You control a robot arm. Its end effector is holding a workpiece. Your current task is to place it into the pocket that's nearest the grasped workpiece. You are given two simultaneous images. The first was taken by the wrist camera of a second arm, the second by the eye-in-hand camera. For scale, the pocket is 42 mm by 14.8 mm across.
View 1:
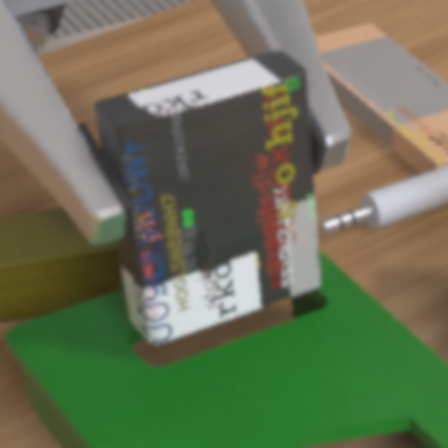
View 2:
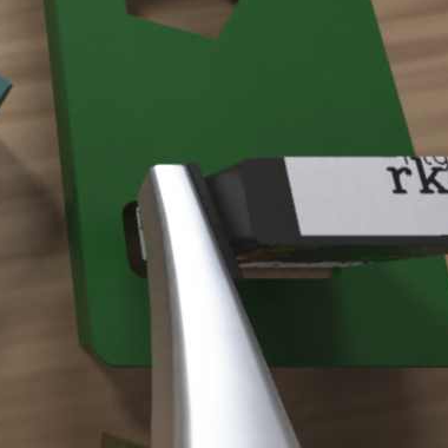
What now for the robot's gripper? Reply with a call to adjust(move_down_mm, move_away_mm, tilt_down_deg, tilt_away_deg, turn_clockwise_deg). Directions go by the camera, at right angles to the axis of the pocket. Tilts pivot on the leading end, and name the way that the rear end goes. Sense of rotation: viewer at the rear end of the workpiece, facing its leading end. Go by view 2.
adjust(0.3, 0.0, 0, 0, 0)
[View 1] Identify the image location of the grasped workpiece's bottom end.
(227, 301)
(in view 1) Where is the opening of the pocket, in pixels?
(228, 319)
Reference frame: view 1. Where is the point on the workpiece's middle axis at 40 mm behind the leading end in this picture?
(205, 115)
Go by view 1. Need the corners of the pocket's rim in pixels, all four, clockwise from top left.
(120, 334), (299, 272), (334, 304), (151, 370)
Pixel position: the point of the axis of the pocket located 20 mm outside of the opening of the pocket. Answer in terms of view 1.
(218, 233)
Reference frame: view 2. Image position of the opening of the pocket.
(231, 238)
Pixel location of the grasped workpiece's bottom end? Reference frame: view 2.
(241, 234)
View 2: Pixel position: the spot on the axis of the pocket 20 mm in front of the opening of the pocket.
(280, 227)
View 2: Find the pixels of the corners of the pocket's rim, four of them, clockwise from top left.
(119, 200), (328, 200), (347, 278), (130, 278)
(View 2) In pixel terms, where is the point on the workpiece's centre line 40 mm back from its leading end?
(364, 205)
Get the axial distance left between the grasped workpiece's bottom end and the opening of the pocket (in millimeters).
4.6 mm
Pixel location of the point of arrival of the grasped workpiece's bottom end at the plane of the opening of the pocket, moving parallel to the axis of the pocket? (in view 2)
(230, 237)
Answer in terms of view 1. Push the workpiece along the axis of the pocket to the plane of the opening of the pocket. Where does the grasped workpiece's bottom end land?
(229, 320)
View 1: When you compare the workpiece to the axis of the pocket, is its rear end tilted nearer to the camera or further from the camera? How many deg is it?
0°
